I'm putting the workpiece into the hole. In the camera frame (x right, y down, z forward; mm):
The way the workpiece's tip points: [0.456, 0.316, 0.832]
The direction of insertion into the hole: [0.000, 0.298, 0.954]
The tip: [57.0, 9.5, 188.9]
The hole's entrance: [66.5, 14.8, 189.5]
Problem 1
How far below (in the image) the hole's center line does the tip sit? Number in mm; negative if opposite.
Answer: -4.8

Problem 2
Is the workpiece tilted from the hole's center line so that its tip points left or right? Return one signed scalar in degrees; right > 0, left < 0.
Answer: 27

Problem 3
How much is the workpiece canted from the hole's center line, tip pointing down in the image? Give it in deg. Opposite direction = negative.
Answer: 3

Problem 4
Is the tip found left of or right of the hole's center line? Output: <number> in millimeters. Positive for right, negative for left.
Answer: -9.6
